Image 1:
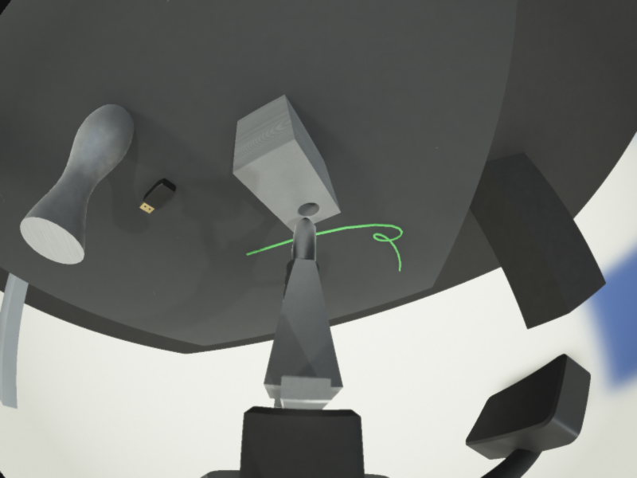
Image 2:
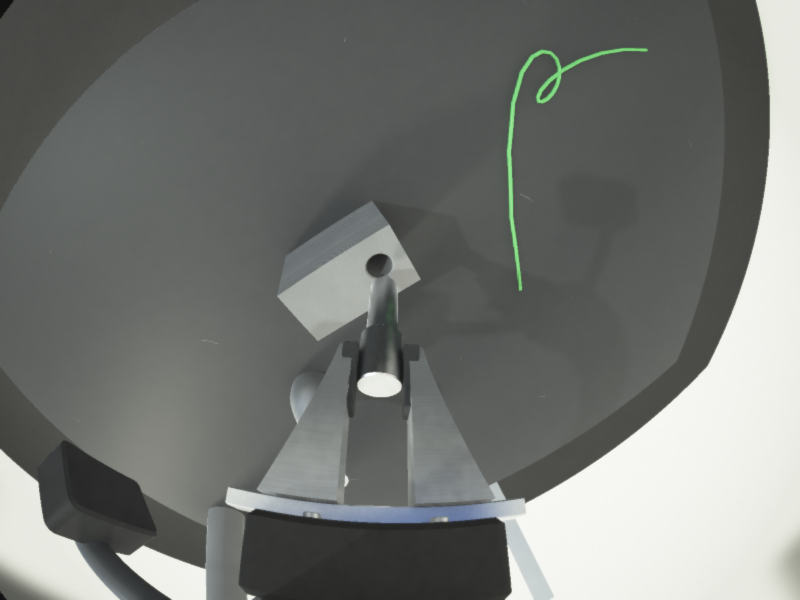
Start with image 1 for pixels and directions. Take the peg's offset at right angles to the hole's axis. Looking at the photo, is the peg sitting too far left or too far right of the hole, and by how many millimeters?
Too far left, 3.5 mm

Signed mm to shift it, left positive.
-3.5 mm

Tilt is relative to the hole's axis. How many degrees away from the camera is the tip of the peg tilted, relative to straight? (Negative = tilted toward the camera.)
16°

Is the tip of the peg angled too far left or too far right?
Too far right

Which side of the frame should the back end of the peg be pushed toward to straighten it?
Right
